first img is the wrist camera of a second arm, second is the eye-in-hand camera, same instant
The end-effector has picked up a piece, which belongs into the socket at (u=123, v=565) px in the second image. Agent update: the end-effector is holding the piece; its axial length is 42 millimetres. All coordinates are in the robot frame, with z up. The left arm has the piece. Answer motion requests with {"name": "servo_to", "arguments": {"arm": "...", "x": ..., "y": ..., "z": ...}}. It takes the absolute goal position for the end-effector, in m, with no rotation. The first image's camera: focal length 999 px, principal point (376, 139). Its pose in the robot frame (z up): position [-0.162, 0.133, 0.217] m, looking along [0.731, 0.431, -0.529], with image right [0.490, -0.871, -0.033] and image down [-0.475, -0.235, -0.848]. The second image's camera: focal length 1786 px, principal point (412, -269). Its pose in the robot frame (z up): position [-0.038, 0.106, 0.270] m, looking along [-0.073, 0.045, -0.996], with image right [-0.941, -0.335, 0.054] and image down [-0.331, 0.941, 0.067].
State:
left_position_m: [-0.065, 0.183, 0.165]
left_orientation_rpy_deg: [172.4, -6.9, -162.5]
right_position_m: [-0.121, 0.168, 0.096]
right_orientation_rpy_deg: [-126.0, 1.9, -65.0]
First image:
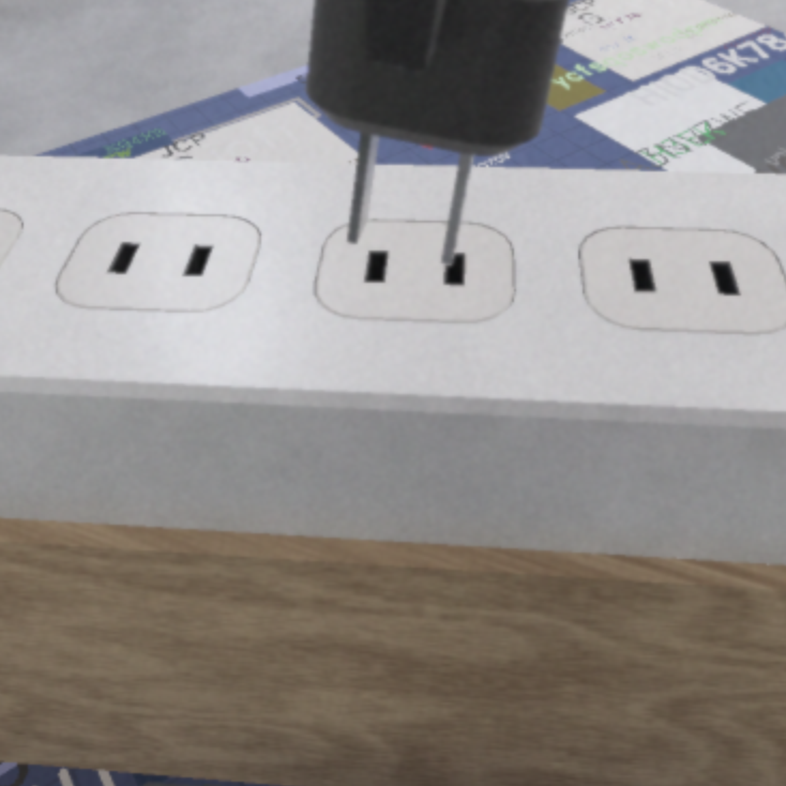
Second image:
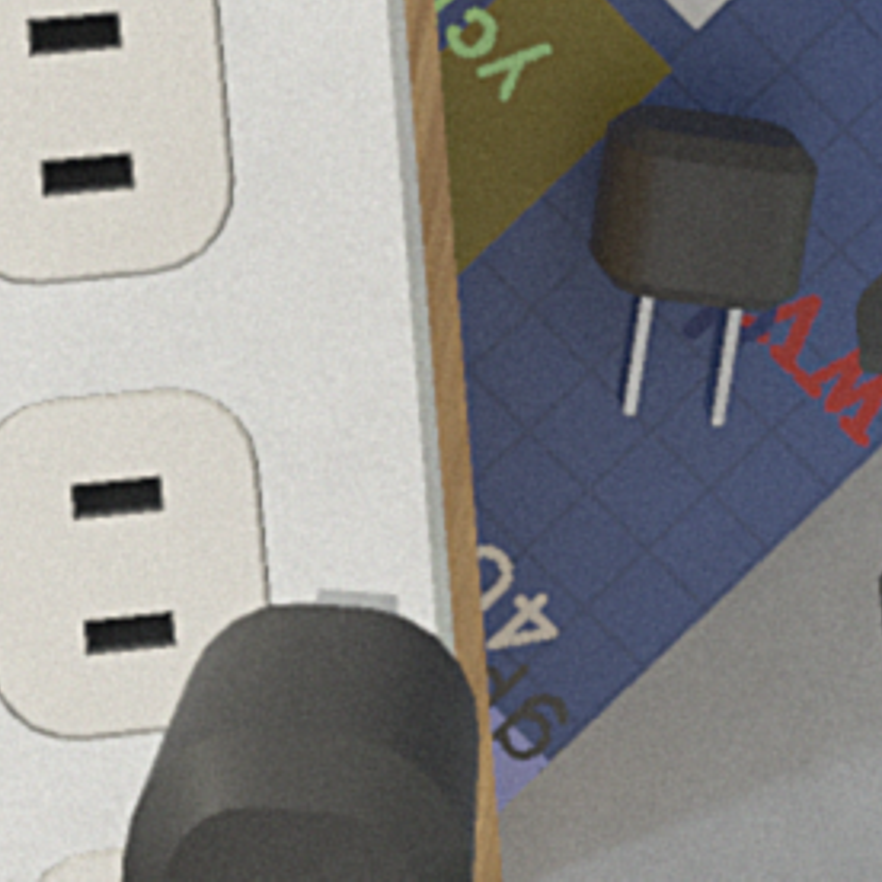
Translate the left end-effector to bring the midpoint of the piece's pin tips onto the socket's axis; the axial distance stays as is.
{"name": "servo_to", "arguments": {"arm": "left", "x": -0.046, "y": 0.191, "z": 0.165}}
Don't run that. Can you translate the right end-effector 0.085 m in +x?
{"name": "servo_to", "arguments": {"arm": "right", "x": -0.036, "y": 0.168, "z": 0.096}}
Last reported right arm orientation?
[-126.0, 1.9, -65.0]
